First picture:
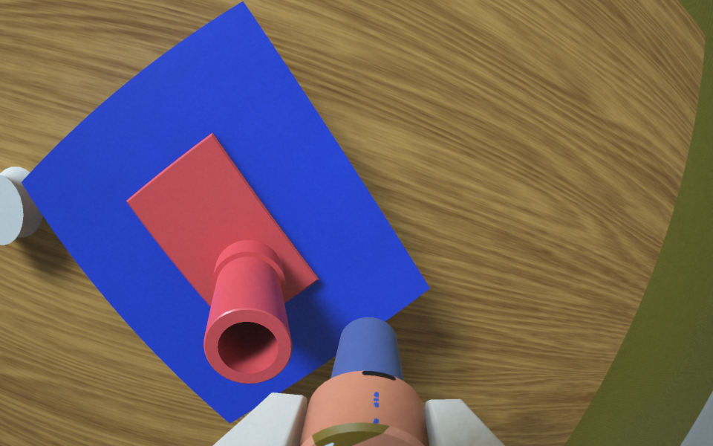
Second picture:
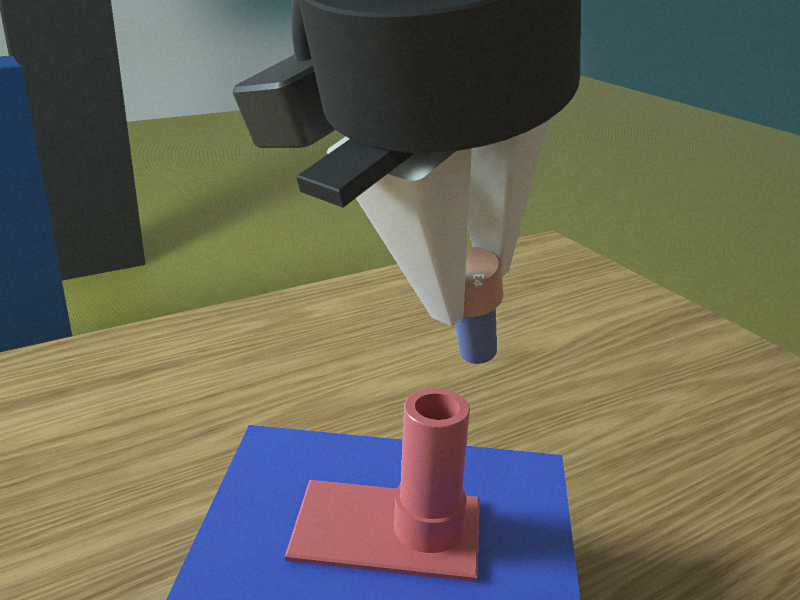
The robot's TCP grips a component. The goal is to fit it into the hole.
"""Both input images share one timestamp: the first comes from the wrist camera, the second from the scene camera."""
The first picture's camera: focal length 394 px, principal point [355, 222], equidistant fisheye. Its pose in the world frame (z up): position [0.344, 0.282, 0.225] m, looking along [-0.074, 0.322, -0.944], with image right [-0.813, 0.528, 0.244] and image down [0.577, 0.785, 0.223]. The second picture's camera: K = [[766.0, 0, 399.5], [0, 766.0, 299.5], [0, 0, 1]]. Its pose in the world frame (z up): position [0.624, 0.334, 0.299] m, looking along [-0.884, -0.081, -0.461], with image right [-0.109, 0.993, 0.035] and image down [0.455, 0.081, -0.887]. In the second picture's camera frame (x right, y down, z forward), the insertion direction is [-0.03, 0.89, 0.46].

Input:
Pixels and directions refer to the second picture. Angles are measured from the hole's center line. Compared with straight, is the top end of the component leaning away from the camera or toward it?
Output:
Toward

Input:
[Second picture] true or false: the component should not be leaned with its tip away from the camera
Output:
true

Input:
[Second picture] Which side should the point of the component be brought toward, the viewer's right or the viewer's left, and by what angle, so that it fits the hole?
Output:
The viewer's left, 8°

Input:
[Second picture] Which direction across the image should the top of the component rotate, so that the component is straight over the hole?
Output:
Right

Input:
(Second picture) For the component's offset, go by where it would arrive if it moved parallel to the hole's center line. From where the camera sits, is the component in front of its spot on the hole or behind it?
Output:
behind

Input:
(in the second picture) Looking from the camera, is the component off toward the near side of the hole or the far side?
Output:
Far side
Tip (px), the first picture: [368, 342]
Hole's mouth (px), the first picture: [247, 348]
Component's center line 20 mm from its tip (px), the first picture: [366, 387]
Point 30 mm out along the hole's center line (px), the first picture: [249, 418]
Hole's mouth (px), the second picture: [437, 406]
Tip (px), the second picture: [478, 350]
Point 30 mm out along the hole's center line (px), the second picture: [441, 339]
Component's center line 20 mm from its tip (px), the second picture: [474, 314]
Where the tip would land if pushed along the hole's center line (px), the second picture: [476, 369]
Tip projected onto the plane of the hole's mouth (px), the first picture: [359, 326]

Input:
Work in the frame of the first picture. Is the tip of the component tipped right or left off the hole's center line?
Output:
Right

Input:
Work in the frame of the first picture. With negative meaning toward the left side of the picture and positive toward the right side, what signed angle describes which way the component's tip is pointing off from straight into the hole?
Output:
+17°
